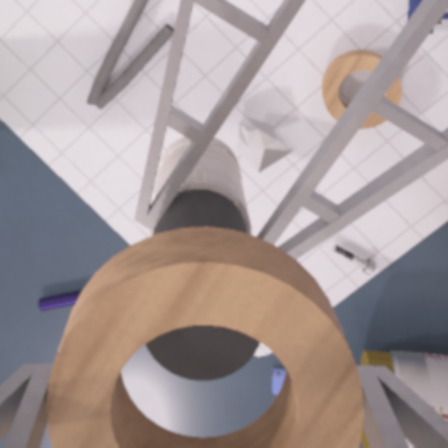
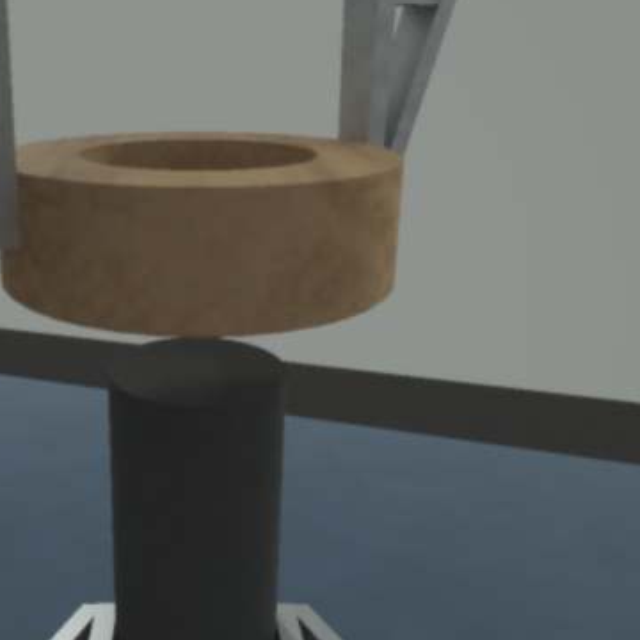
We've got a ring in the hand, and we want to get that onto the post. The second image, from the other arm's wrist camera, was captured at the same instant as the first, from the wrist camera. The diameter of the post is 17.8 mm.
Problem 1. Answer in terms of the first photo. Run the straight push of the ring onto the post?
Yes. It's lined up and straight, so slide it straight on.
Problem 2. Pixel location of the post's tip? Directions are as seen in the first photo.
(202, 323)
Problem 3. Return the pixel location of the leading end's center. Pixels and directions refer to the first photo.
(203, 360)
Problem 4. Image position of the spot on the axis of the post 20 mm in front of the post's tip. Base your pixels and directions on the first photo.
(204, 407)
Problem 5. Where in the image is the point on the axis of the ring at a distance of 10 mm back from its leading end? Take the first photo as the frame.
(204, 406)
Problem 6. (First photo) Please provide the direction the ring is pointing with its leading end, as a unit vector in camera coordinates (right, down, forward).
[0.02, -0.14, 0.99]
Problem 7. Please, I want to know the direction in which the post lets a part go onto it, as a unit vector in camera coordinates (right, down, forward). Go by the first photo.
[0.02, -0.14, 0.99]
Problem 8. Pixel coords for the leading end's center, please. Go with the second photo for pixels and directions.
(197, 272)
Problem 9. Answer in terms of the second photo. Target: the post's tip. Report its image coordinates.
(196, 367)
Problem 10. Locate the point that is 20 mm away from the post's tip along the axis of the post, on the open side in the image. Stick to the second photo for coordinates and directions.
(197, 166)
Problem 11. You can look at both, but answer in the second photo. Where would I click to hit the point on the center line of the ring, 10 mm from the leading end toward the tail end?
(197, 168)
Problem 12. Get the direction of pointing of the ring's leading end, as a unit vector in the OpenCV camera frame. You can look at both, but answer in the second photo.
[0.00, 0.95, 0.30]
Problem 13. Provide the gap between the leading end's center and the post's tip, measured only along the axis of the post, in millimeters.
10 mm
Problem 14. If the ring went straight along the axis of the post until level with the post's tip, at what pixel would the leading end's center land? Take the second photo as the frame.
(196, 367)
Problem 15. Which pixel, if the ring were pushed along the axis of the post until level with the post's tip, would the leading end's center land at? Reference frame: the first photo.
(202, 323)
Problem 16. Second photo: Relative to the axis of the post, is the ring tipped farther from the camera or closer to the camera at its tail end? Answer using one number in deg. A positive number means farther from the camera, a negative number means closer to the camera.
0.0
